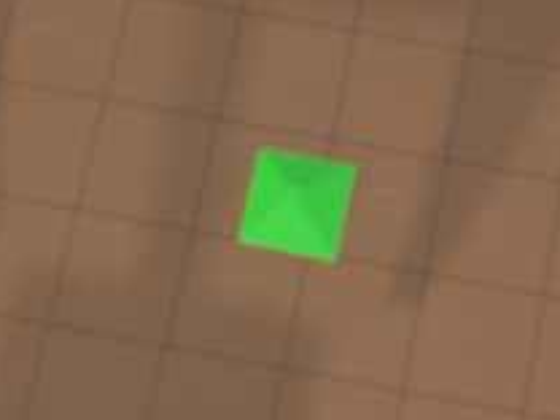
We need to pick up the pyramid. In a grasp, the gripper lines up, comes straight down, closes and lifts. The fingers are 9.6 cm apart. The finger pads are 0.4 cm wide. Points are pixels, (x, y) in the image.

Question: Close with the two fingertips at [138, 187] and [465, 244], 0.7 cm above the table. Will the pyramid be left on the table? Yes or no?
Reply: Yes
